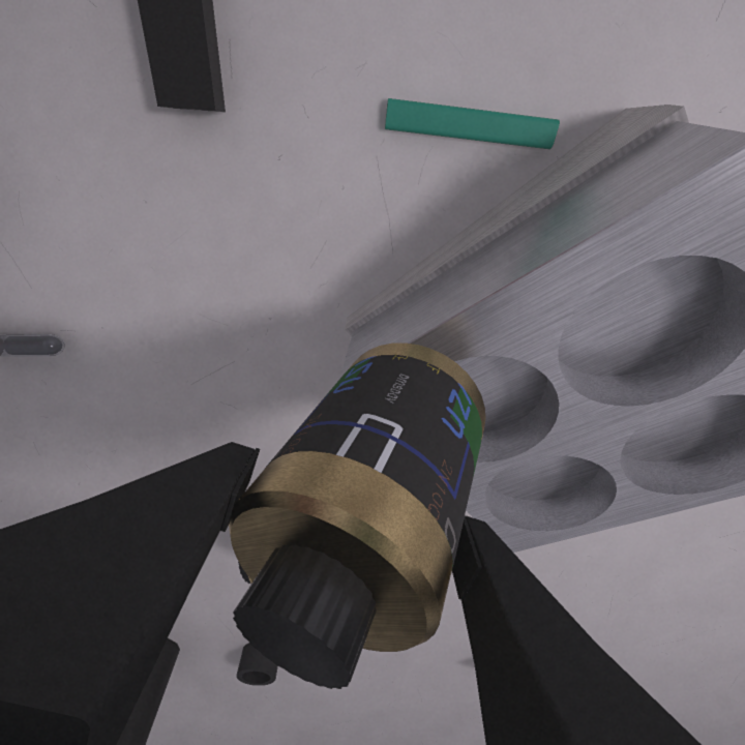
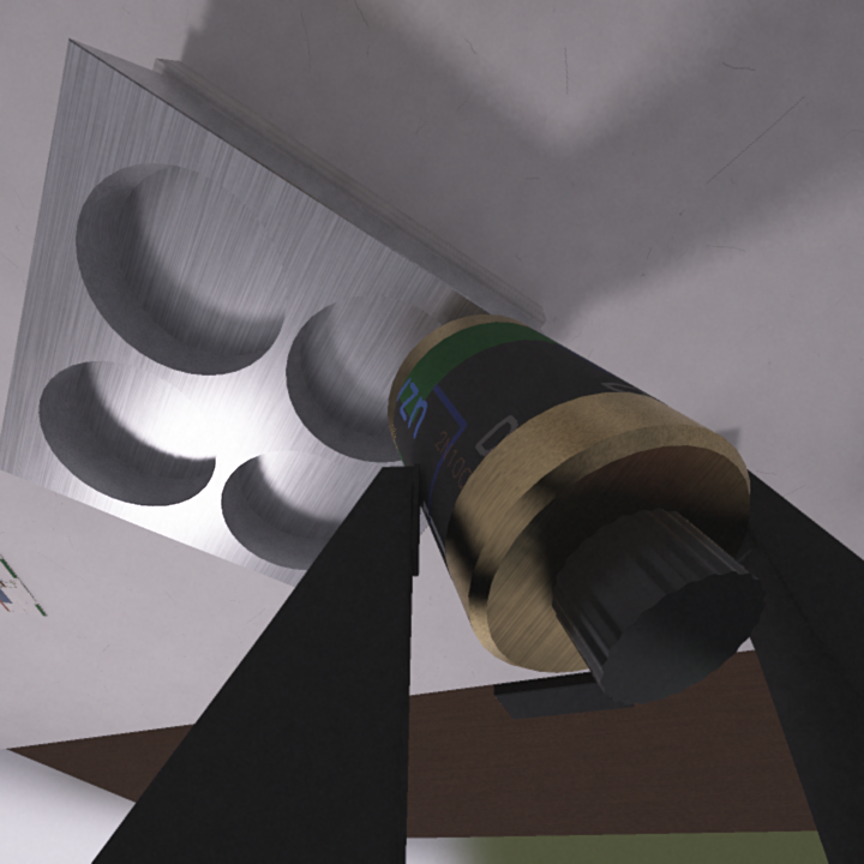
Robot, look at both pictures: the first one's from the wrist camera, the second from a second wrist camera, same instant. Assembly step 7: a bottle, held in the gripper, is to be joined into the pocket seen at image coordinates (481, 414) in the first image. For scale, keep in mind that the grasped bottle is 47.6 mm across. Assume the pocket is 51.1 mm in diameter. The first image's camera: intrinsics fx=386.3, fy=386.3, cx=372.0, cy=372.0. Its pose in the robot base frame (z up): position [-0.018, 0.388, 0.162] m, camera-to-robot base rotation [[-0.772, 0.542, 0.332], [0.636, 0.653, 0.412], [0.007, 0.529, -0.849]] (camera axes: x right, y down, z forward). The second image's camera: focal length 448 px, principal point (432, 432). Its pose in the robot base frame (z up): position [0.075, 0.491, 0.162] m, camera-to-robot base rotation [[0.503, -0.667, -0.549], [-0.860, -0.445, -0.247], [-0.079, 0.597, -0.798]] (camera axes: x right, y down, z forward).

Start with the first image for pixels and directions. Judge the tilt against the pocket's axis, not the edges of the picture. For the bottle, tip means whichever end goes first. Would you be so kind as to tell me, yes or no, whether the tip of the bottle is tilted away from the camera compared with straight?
Yes
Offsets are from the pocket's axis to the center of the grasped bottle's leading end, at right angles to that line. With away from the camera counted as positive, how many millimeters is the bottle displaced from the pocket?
-13 mm
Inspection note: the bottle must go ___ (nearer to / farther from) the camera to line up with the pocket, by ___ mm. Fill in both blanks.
Farther from, 13 mm
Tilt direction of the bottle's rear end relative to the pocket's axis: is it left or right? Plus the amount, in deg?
left, 14 deg
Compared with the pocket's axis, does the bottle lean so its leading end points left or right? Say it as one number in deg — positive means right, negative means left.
14
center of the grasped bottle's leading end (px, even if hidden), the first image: (412, 404)
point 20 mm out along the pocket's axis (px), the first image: (489, 458)
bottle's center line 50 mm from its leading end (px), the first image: (349, 528)
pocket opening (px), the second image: (376, 387)
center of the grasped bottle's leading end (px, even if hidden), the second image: (473, 401)
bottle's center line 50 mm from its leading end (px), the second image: (573, 516)
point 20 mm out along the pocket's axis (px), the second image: (368, 420)
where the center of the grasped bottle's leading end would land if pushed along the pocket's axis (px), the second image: (471, 389)
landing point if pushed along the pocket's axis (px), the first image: (413, 389)
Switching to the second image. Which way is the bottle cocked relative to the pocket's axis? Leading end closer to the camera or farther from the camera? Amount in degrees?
farther, 2 deg
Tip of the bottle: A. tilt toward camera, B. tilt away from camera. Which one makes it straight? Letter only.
A
